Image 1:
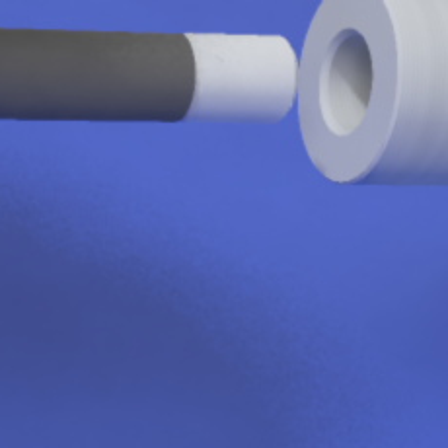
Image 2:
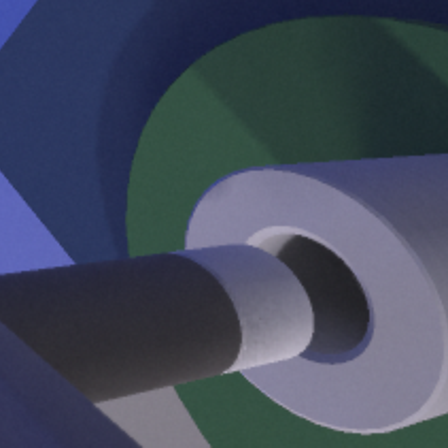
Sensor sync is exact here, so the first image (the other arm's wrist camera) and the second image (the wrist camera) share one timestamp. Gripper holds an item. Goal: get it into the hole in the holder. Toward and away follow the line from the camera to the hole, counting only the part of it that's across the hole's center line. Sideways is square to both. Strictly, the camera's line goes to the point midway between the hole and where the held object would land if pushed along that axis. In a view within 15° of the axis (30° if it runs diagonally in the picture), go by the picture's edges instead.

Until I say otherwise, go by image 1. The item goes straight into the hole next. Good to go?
Yes. It's lined up and straight, so guide it straight in.
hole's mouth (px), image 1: (345, 82)
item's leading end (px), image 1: (281, 80)
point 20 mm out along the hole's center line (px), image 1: (199, 78)
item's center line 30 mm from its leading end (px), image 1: (54, 75)
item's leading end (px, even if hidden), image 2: (261, 299)
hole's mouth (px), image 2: (302, 293)
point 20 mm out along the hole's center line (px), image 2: (199, 311)
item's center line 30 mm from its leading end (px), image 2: (85, 330)
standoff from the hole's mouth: 8.7 mm
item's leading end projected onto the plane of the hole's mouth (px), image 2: (304, 291)
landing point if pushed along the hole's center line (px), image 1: (344, 81)
